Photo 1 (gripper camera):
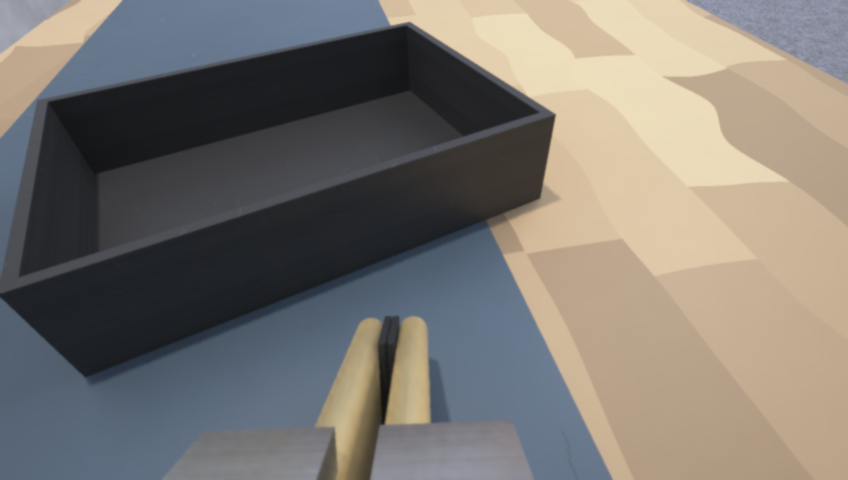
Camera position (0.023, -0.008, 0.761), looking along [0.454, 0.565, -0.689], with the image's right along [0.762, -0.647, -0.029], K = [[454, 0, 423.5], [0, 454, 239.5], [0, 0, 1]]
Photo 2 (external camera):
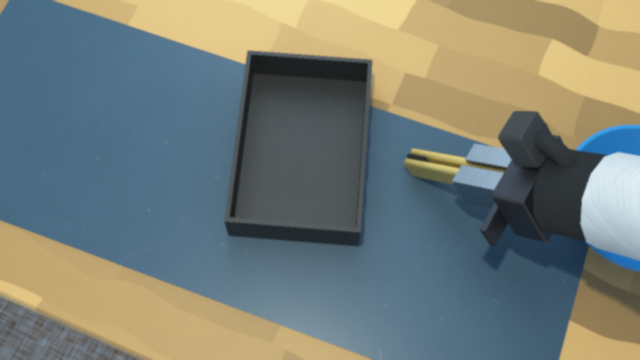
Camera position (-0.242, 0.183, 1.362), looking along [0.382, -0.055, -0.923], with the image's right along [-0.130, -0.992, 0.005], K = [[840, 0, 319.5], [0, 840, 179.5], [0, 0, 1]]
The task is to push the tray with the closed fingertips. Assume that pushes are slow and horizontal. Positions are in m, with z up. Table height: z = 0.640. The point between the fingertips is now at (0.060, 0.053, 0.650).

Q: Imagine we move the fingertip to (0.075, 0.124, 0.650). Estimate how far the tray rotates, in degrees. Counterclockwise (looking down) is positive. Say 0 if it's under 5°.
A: 0

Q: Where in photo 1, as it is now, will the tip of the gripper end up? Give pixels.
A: (313, 212)
